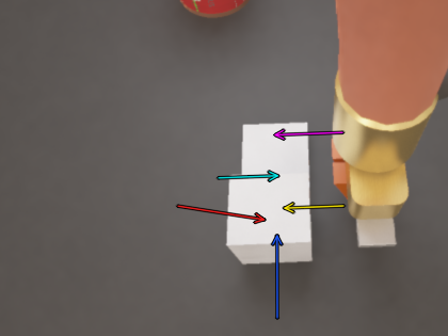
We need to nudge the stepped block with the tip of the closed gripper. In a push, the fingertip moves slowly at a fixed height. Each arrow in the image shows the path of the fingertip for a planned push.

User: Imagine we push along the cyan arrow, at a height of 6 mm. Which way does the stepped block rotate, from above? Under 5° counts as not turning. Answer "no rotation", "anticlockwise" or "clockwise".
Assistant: clockwise
